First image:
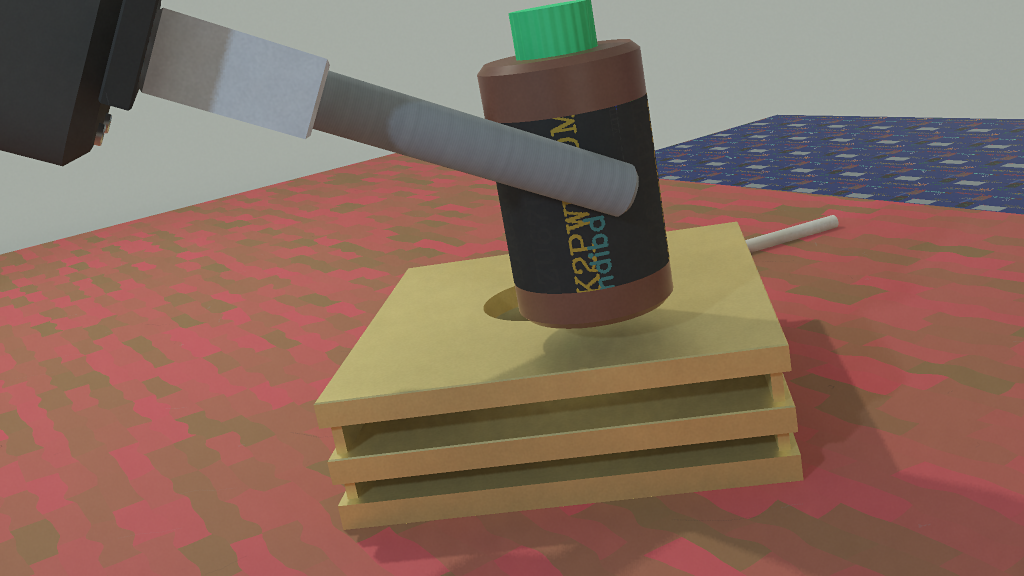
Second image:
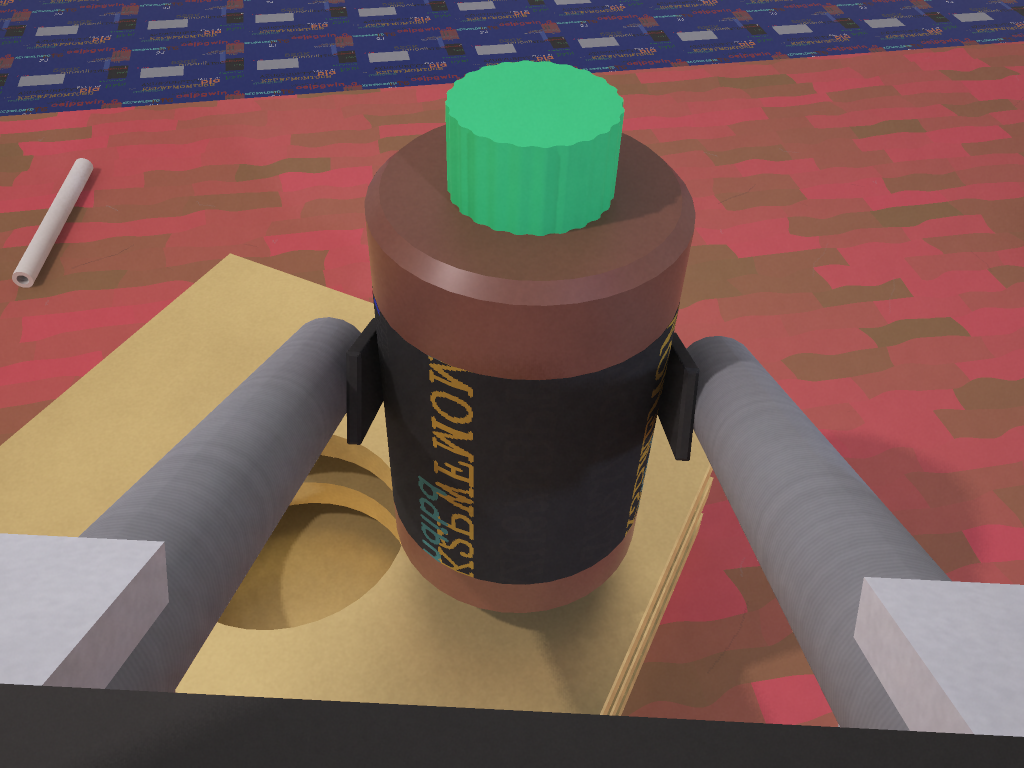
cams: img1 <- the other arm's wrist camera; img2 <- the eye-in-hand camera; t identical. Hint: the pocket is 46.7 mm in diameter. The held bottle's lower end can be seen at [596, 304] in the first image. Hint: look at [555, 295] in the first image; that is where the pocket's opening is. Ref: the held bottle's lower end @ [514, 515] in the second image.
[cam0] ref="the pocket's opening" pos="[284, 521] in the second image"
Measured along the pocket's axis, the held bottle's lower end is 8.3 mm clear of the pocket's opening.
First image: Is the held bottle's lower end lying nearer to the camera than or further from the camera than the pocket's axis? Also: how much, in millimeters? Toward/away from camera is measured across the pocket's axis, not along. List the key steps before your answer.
The first image: bottom at [596, 304], pocket at [555, 295]
The second image: bottom at [514, 515], pocket at [284, 521]
Let g be the gap along the axis, d the offset away from the first image's camera, and s the offset to the right in the first image
s ≈ 11.8 mm
In the first image it looks -4.2 mm out along the axis: 0.96 g + 0.29 d - 0.01 s = -4.2
In the second image it looks 39.7 mm across the axis (right is positive): -0.76 d + 0.66 s = 39.7
Solving: g = 8.4 mm, d = -42.0 mm
Answer: Nearer, 42.0 mm
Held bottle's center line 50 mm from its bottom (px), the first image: [568, 127]
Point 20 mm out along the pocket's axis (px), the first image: [545, 235]
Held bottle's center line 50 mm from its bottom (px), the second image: [525, 304]
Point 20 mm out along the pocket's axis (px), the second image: [268, 452]
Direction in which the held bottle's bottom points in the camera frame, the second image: [-0.03, 0.71, 0.70]
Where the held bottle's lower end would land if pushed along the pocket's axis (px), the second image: [513, 541]
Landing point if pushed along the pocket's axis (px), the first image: [601, 332]

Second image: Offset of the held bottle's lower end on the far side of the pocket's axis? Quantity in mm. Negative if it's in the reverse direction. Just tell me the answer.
-11.1

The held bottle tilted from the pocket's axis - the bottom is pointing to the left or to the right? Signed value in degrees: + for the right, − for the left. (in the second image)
0
